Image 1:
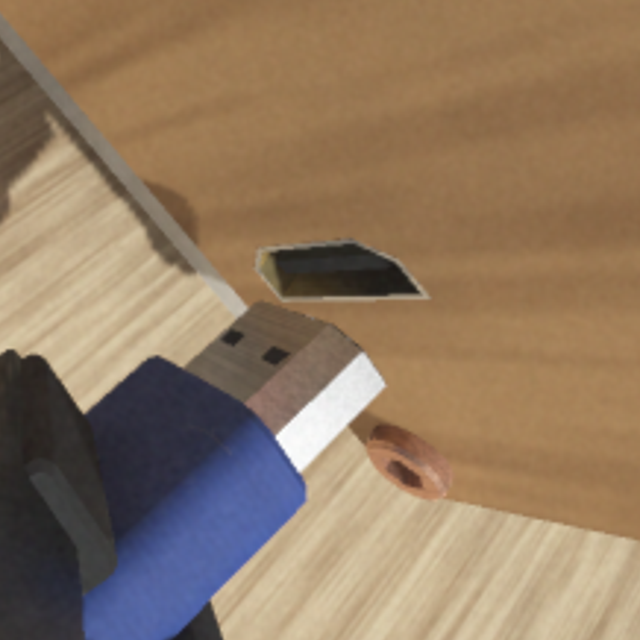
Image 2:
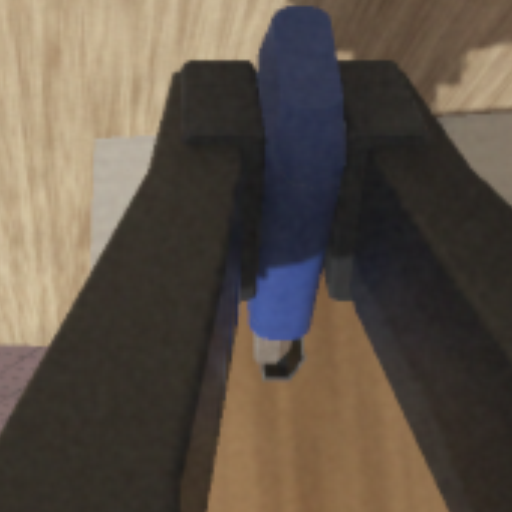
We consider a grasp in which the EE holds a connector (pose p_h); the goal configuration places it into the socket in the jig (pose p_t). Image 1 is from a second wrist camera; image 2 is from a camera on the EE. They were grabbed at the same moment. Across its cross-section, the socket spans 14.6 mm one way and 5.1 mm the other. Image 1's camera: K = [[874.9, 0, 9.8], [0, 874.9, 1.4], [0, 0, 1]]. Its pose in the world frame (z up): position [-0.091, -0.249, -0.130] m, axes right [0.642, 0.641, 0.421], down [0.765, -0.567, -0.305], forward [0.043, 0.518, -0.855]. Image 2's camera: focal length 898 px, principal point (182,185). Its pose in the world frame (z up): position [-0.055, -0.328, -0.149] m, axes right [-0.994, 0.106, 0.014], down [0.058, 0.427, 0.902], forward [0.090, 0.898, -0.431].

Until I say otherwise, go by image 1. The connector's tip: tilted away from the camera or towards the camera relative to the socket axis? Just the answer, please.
towards
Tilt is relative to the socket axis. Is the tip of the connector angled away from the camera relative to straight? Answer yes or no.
no
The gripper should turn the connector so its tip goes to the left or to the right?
So the tip goes to the left.
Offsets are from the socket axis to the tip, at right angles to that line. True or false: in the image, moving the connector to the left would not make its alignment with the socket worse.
True
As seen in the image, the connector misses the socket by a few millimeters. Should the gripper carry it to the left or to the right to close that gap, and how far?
To the left, 1.3 mm
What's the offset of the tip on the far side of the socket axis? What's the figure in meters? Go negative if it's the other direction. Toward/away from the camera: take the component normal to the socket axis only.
0.0005
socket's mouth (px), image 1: (325,271)
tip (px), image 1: (310,333)
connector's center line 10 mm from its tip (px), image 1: (213,424)
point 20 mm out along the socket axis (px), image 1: (188,491)
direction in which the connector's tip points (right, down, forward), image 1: [0.79, -0.54, 0.29]
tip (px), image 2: (269,315)
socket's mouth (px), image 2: (280,323)
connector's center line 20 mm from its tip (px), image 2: (283,220)
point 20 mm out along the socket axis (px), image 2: (279,273)
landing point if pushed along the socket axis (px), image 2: (270,326)
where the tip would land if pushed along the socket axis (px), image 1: (340,284)
